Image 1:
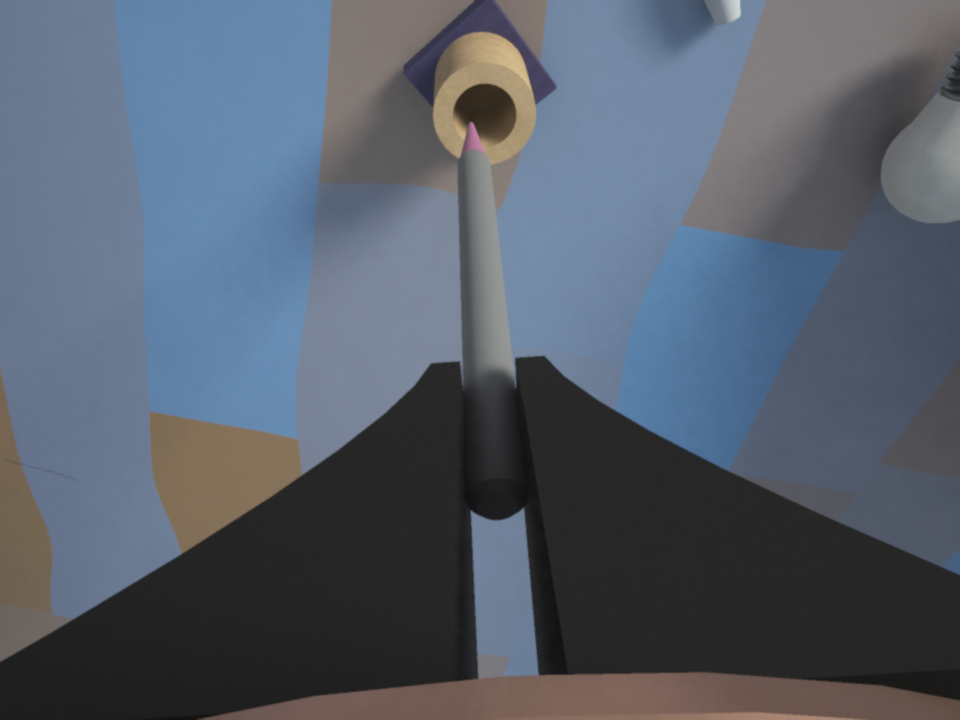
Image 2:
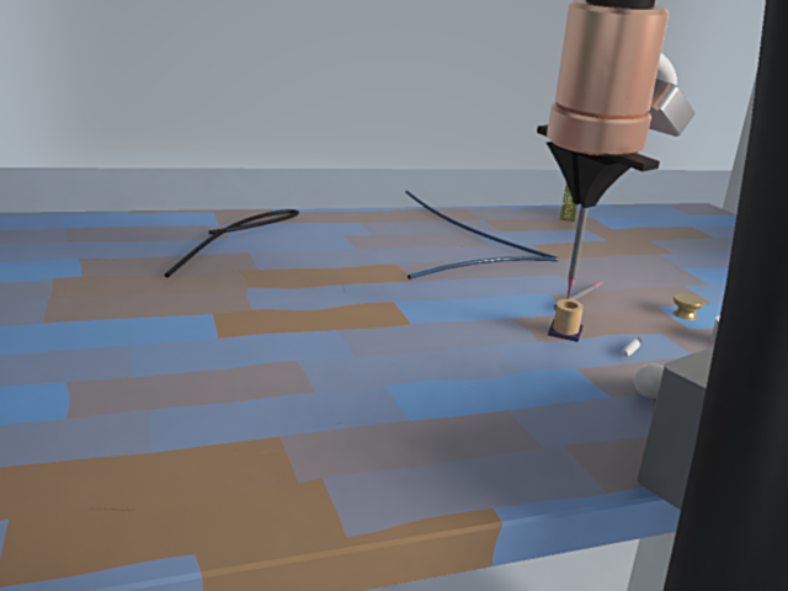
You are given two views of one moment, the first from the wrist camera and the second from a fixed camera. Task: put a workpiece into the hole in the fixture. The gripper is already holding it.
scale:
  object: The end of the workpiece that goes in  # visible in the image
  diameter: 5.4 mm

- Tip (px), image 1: (471,124)
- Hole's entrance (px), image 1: (484,116)
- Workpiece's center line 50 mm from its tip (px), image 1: (479,249)
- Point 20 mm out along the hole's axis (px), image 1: (488,155)
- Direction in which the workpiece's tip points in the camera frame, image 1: [-0.04, -0.63, 0.77]
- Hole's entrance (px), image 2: (569,304)
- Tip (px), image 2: (568,298)
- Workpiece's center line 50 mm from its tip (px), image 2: (577,243)
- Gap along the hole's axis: 4.3 mm
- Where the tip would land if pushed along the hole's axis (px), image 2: (567,303)
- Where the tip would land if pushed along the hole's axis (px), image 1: (470,117)

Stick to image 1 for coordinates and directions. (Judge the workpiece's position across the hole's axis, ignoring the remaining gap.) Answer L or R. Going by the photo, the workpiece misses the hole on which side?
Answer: L
